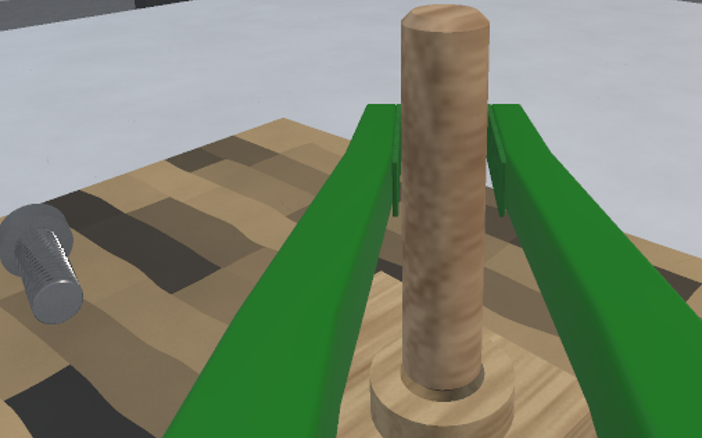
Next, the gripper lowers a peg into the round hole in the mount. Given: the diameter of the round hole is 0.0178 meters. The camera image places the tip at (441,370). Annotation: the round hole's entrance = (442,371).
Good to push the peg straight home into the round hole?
Yes. It's lined up and straight, so guide it straight in.
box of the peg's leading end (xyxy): [412, 351, 471, 391]
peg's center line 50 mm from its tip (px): (443,148)
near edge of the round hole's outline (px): (442,402)
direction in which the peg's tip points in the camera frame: [0.00, 0.97, 0.25]
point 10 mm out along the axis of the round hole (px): (442,330)
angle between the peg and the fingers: 90°
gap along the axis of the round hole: 0 mm
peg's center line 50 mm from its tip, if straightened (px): (443,148)
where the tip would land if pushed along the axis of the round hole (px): (441,370)
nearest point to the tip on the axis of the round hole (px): (442,370)
